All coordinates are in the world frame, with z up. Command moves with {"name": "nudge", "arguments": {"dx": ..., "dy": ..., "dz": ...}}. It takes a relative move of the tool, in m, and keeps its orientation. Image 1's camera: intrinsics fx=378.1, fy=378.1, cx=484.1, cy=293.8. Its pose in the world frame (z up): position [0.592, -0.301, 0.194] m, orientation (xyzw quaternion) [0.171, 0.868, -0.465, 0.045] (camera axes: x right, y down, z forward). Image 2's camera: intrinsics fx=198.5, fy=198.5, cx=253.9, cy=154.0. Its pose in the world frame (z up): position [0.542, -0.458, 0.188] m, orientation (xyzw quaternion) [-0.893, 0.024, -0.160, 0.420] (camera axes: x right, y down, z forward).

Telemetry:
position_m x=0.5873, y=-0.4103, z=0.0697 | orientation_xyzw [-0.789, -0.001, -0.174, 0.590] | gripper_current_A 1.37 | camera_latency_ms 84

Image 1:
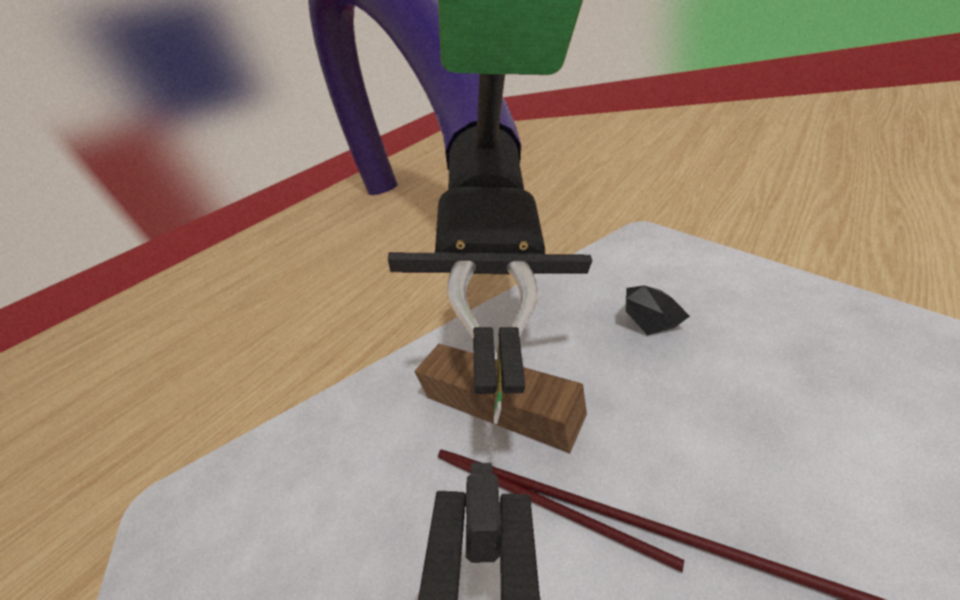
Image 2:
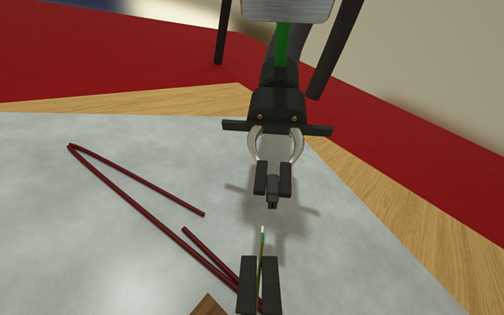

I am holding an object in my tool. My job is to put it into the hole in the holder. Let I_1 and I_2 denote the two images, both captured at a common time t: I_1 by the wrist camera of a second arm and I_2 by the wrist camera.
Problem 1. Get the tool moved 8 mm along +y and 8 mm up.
{"name": "nudge", "arguments": {"dx": 0.0000, "dy": 0.0080, "dz": 0.0080}}
